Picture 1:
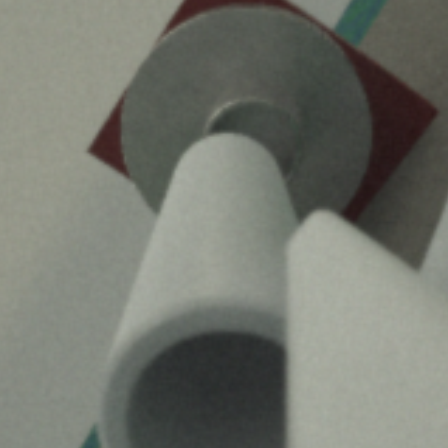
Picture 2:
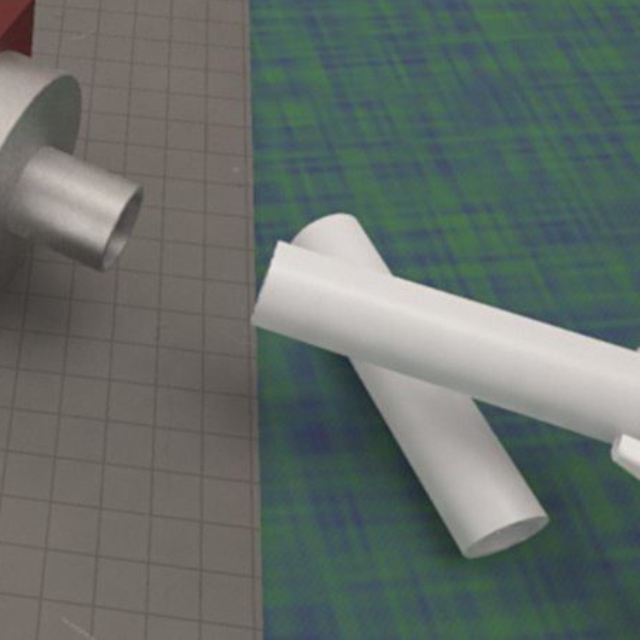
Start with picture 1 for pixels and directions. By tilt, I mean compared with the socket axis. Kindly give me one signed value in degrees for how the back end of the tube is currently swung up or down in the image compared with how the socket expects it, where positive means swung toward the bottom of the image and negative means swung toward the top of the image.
-6°
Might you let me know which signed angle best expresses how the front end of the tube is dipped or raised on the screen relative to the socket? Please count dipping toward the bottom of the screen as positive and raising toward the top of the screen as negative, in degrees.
+6°
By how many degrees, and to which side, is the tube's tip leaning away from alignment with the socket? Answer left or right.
4 degrees, left
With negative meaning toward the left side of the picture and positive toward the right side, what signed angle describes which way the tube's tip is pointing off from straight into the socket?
-4°
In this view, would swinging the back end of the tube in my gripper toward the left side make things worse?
No
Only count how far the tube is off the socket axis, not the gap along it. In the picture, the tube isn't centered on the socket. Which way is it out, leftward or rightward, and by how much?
Leftward, 4 mm
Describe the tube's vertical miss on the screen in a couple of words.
Too far up
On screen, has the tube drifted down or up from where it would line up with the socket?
Up
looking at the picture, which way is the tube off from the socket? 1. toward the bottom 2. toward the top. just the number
2
